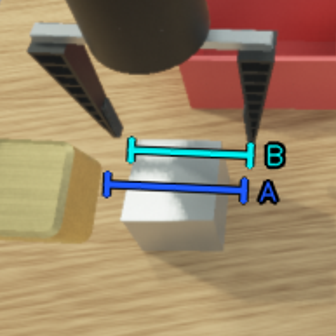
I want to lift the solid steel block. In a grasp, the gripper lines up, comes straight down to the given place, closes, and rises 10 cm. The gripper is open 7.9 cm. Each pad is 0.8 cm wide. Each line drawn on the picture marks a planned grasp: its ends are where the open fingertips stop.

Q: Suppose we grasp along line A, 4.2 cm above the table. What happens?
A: It's held firmly, and lifts cleanly.
